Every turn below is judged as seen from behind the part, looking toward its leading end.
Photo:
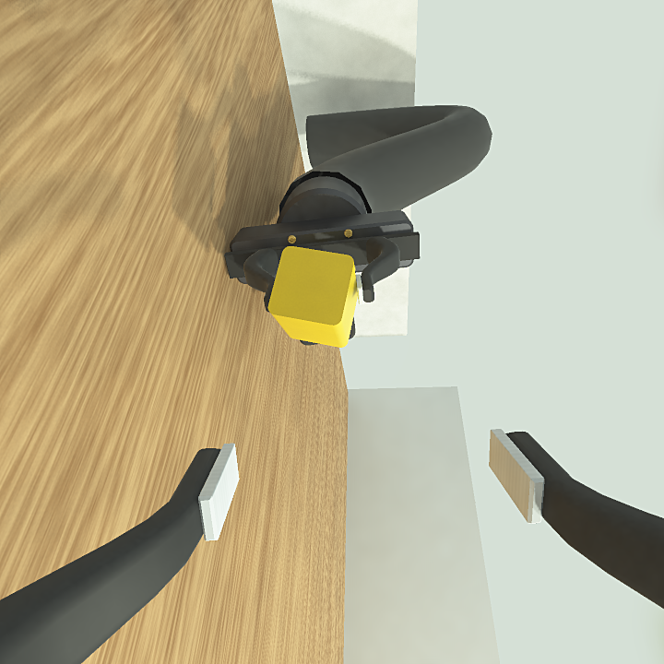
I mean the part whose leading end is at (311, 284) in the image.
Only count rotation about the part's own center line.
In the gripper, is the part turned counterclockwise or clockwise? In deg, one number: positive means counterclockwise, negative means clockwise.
17
